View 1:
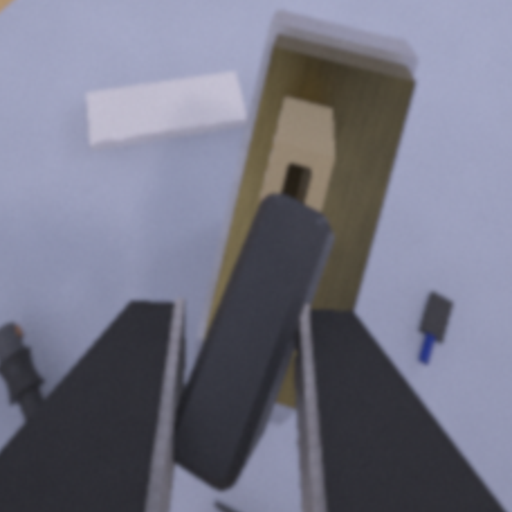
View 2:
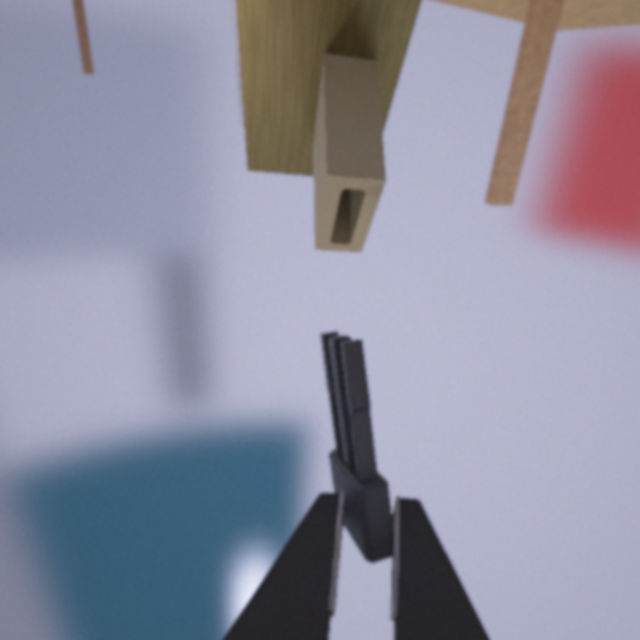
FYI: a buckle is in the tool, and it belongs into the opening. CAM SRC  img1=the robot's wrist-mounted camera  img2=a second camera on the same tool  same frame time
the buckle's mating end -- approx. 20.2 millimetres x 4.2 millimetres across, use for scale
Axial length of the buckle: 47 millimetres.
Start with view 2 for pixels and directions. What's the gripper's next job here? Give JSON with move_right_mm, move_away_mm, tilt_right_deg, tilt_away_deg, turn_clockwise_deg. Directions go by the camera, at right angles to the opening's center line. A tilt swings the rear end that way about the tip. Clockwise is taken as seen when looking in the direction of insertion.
{"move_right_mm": 2.5, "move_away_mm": 0.6, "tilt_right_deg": -5, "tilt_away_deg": -30, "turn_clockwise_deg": -7}
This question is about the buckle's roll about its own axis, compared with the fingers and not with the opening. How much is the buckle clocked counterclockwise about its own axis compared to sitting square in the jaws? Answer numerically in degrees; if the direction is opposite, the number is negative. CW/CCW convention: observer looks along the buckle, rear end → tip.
-22
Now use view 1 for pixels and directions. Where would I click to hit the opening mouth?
[289, 212]
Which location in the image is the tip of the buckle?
[294, 304]
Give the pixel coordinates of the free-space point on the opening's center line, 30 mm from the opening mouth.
[279, 300]
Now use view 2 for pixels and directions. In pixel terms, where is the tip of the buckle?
[339, 336]
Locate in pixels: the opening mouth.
[346, 219]
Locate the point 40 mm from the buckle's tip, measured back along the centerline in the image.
[360, 506]
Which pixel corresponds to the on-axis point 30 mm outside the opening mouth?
[351, 338]
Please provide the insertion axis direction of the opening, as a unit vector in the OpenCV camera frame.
[-0.05, -0.95, 0.31]
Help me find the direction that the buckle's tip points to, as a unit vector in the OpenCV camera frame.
[-0.11, -0.97, -0.21]
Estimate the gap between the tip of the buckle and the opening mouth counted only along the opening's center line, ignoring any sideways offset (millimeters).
29.6 mm
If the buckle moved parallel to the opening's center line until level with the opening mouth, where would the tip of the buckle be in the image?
[335, 217]
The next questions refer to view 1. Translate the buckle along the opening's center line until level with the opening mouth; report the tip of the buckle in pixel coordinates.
[300, 217]
